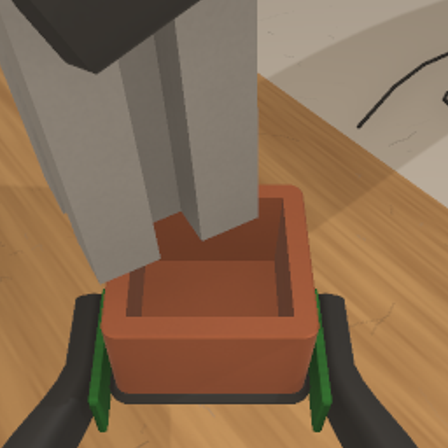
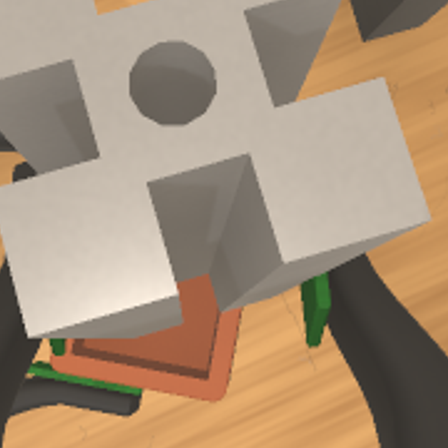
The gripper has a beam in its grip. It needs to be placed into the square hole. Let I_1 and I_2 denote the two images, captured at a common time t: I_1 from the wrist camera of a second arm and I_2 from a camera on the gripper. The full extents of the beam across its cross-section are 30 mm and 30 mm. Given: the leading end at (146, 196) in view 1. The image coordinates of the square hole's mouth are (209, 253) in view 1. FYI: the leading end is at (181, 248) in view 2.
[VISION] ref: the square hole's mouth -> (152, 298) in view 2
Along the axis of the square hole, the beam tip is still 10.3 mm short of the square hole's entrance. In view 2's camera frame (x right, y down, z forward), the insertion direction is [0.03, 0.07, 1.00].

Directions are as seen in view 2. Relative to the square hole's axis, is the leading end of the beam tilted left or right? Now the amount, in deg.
1° left
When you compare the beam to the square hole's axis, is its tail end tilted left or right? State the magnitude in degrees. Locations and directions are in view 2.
1° right
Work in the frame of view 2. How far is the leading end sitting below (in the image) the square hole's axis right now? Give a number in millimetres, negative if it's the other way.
-10.6
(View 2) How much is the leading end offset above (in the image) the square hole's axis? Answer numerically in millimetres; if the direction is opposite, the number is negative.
10.6
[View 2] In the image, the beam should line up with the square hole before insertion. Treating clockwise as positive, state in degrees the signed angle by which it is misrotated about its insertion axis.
-27°
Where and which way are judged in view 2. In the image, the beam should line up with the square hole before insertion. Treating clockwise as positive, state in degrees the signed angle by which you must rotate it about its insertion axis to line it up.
+27°
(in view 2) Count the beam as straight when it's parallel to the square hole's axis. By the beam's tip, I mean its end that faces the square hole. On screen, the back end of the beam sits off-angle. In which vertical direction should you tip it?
Down
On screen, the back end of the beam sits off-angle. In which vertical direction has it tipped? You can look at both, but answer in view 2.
Up
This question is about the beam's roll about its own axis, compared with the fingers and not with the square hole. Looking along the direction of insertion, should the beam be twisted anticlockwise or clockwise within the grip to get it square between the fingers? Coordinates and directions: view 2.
clockwise
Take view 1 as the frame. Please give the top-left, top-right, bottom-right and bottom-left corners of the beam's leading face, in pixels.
(44, 178), (185, 124), (258, 217), (99, 284)
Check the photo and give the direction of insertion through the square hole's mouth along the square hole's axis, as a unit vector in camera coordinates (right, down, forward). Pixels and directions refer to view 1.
[0.00, 0.55, 0.83]
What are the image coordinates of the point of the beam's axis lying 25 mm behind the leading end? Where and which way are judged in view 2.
(180, 232)
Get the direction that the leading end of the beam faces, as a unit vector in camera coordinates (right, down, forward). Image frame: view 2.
[0.01, 0.14, 0.99]
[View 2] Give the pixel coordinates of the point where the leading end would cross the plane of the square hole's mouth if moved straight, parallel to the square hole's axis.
(182, 249)
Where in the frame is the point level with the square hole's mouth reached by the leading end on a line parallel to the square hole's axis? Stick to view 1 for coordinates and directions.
(151, 235)
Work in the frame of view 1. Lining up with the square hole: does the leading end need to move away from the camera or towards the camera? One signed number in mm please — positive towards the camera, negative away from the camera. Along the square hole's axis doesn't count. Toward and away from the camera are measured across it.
5.4
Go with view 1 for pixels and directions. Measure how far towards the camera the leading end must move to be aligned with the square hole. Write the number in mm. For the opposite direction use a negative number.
5.4
